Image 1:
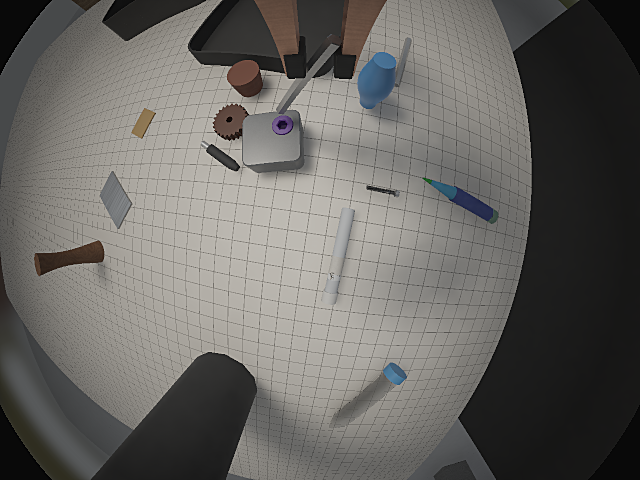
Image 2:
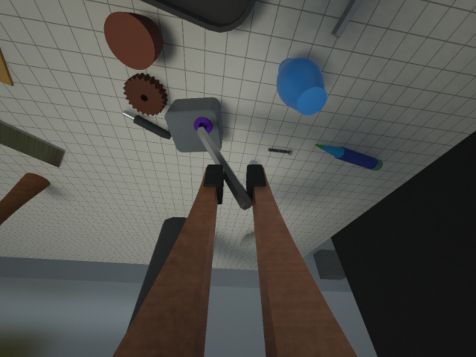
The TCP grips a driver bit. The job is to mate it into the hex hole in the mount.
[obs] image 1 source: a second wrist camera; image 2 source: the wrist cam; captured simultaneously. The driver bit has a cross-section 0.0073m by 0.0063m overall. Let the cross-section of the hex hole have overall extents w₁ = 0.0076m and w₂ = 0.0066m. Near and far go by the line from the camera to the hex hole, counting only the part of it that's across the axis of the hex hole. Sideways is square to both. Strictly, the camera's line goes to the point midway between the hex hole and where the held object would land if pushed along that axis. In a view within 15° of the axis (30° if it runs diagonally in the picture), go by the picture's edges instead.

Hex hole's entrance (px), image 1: (282, 124)
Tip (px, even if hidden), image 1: (280, 110)
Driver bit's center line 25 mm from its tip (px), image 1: (293, 92)
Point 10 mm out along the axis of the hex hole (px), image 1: (279, 119)
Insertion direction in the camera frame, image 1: [0.01, -0.10, 0.99]
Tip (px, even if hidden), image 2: (201, 130)
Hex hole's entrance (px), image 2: (203, 126)
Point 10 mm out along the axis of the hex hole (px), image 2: (201, 133)
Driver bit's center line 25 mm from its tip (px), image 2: (212, 148)
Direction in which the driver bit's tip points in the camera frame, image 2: [-0.43, -0.64, 0.63]
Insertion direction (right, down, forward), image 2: [0.01, -0.72, 0.70]
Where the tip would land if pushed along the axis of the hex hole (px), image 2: (203, 121)
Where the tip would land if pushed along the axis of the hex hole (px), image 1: (284, 118)
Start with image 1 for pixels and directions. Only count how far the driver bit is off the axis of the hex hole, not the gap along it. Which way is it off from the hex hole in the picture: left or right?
Right
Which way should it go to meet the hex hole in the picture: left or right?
Left
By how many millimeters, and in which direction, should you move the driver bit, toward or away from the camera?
4.2 mm toward the camera
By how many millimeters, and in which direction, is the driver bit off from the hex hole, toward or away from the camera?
4.2 mm away from the camera
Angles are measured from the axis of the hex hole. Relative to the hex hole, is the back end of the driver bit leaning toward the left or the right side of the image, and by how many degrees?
Toward the right side, 24 degrees
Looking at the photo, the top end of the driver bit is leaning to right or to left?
right
